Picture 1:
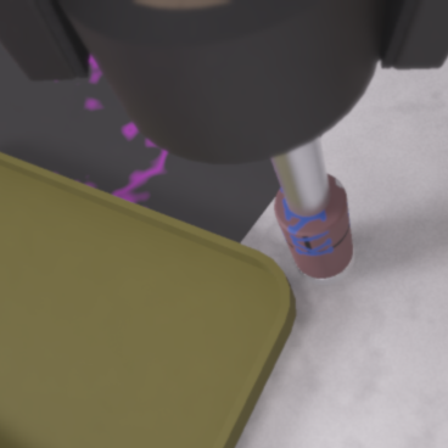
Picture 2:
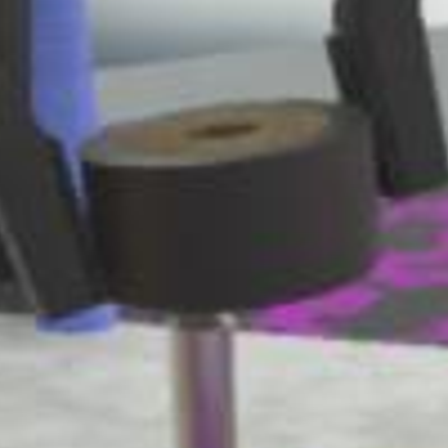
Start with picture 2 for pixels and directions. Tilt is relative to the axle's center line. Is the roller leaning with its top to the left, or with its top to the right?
Top to the left
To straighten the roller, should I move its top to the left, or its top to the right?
Top to the right
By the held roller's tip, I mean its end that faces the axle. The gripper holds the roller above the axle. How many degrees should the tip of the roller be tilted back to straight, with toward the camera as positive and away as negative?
+2°
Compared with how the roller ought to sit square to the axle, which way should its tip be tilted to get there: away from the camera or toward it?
Toward it
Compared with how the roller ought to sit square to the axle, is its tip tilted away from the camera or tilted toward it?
Away from the camera
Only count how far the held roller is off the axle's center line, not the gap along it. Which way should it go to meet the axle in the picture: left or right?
Left
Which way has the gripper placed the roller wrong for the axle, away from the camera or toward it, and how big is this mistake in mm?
Toward the camera, 3 mm.
